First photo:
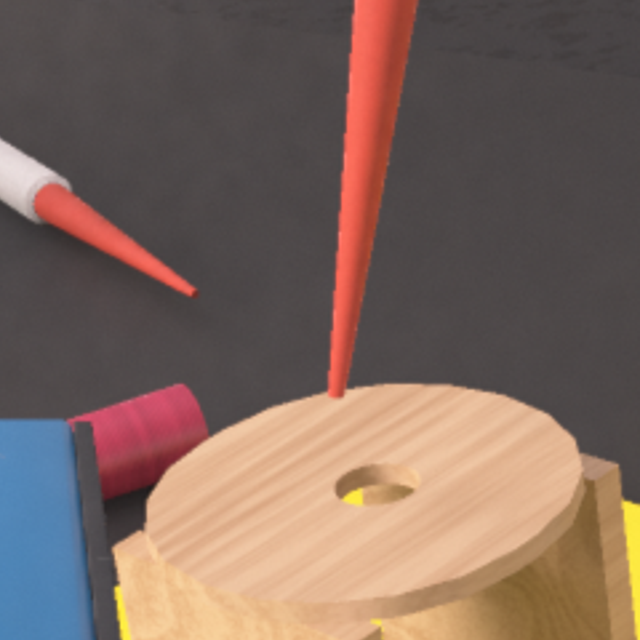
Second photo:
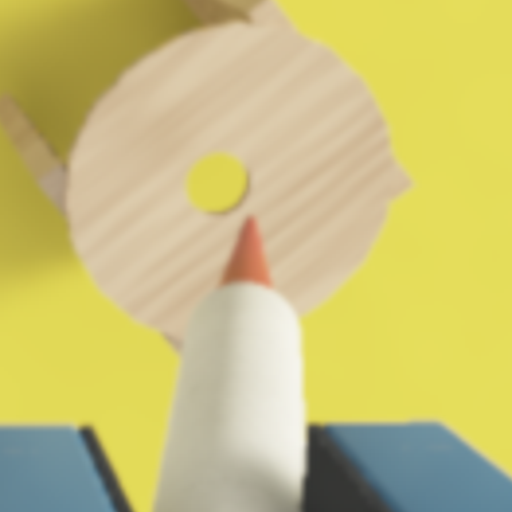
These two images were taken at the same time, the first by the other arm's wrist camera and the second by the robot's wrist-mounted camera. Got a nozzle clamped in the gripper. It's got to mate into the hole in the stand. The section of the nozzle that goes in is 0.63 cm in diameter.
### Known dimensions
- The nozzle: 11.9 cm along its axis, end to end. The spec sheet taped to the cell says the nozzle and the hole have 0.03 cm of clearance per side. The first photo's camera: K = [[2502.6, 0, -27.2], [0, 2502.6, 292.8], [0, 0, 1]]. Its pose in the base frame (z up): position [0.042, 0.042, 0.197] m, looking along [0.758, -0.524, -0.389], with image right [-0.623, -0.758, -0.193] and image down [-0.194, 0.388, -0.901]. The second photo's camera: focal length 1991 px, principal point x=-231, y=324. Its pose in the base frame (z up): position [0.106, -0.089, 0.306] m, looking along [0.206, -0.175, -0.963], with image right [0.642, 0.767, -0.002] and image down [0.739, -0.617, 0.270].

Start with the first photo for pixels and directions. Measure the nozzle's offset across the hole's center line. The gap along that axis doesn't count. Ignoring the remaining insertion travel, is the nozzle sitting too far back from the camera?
Yes.
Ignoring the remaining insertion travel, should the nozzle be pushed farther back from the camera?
No.
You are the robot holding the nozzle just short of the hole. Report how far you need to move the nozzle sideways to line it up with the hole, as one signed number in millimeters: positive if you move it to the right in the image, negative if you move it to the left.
+2 mm
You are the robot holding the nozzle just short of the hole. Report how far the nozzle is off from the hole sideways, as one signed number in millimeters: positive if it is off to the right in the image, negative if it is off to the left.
-2 mm
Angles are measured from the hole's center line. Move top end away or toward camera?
away
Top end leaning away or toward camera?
toward
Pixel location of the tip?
x=336, y=395
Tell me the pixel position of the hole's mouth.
x=377, y=484
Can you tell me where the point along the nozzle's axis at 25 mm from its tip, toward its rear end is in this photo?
x=373, y=98
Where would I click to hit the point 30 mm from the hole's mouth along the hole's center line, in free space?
x=324, y=131
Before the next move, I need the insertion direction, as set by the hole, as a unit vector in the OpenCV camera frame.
[0.19, 0.90, 0.39]
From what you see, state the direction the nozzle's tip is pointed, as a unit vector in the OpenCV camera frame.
[-0.05, 0.90, 0.44]
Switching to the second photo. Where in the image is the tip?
x=250, y=221
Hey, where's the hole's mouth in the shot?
x=217, y=184
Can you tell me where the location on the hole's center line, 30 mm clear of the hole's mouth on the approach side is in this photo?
x=288, y=251
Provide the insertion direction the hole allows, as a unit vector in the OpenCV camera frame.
[0.00, -0.27, 0.96]
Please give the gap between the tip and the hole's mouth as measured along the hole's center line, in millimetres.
7 mm
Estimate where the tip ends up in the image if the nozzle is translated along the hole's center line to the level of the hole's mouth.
x=234, y=206
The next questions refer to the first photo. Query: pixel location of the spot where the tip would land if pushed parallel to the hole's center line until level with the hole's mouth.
x=348, y=474
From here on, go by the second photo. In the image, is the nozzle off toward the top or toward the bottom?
Bottom
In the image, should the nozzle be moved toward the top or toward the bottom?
Top
